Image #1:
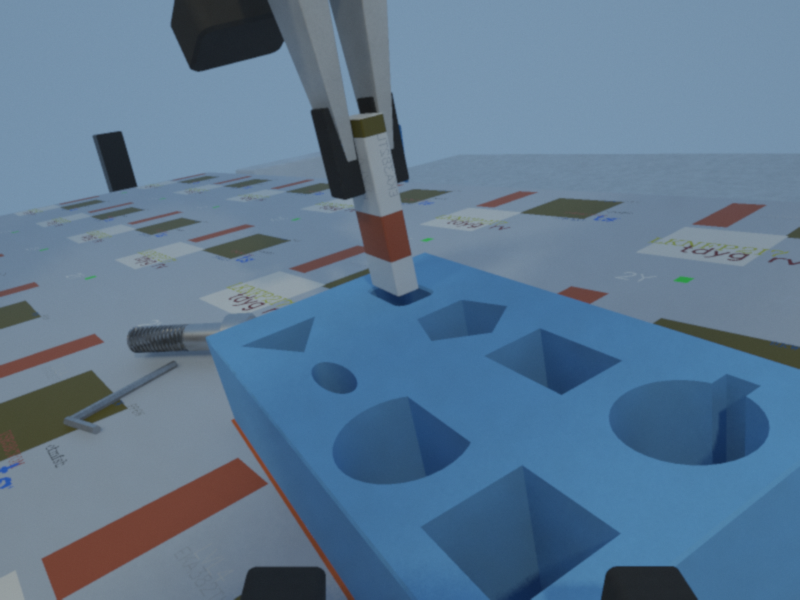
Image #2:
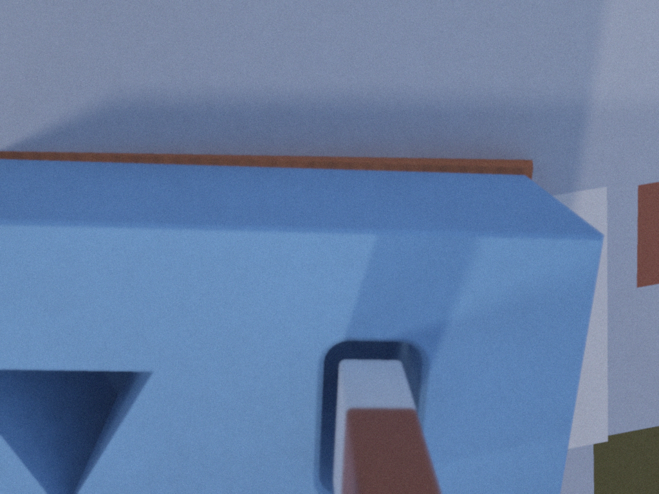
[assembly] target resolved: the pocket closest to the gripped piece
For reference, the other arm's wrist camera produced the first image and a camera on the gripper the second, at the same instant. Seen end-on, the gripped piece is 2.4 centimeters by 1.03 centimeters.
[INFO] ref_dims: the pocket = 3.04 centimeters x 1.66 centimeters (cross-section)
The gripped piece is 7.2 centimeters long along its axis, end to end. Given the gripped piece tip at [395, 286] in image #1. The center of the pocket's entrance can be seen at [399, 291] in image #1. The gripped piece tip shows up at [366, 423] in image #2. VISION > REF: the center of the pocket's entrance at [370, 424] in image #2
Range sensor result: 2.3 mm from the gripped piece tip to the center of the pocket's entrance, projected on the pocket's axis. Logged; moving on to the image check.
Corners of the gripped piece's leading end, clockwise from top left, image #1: [371, 284], [391, 277], [419, 288], [398, 297]
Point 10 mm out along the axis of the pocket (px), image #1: [394, 269]
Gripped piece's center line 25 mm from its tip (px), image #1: [382, 231]
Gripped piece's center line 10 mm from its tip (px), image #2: [373, 459]
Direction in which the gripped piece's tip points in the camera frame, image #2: [-0.05, -0.32, 0.95]
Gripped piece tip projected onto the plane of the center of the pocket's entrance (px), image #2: [365, 416]
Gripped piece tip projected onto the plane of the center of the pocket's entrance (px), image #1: [396, 291]
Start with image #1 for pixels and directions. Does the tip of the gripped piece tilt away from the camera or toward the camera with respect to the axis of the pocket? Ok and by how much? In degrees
0°
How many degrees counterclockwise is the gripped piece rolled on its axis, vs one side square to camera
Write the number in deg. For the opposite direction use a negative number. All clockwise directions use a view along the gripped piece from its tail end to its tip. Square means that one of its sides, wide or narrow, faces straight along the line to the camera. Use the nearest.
26
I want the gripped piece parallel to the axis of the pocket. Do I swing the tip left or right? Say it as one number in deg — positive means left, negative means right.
0
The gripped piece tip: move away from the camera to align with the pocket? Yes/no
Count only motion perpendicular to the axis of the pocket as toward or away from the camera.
No
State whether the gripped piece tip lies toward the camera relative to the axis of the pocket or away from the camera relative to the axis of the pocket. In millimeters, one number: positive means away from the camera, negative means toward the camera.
1
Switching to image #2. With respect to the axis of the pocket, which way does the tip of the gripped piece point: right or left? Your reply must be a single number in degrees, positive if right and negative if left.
0
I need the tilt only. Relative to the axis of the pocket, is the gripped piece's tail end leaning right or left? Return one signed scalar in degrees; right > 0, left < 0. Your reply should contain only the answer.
0
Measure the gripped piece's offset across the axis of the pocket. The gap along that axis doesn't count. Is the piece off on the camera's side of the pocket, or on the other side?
the camera's side
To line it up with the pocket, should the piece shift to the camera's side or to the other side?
the other side
